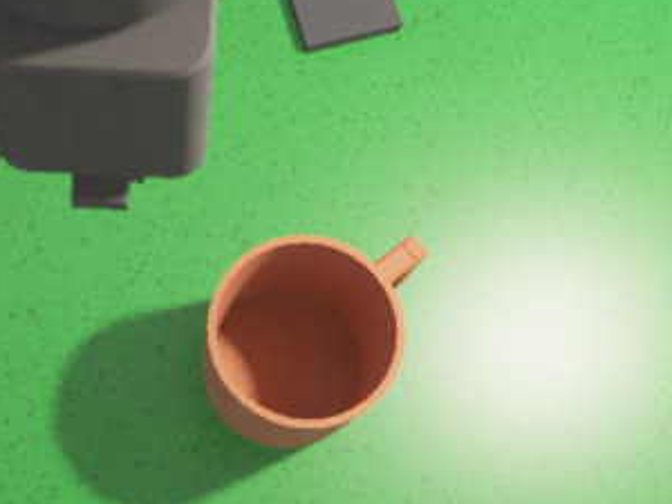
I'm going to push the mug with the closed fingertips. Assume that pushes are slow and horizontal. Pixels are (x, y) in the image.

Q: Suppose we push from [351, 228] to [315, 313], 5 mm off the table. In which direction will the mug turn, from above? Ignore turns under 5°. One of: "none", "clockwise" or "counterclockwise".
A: none
